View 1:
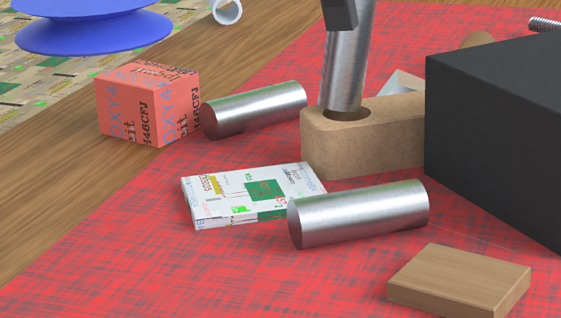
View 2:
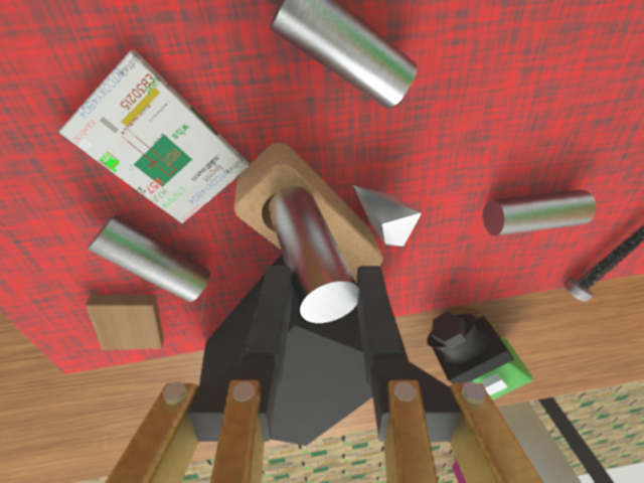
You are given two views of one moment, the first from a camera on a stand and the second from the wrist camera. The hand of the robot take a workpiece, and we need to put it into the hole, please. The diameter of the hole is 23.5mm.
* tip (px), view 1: (339, 106)
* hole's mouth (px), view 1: (346, 112)
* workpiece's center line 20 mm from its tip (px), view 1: (344, 65)
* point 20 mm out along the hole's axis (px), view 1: (346, 73)
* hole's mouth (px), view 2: (287, 213)
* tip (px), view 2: (292, 206)
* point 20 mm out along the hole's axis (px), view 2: (290, 239)
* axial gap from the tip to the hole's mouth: 2 mm
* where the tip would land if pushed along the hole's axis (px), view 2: (291, 204)
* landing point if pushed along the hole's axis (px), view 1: (339, 110)
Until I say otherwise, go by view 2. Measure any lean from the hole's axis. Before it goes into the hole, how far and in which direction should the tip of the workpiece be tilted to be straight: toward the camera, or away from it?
6.9° away from the camera
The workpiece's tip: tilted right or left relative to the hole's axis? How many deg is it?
left, 8.4°
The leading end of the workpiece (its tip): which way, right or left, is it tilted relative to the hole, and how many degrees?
Left, 8.4°
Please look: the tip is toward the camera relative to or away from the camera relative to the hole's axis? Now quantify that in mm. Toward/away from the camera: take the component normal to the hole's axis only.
toward, 5 mm
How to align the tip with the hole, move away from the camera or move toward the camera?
away
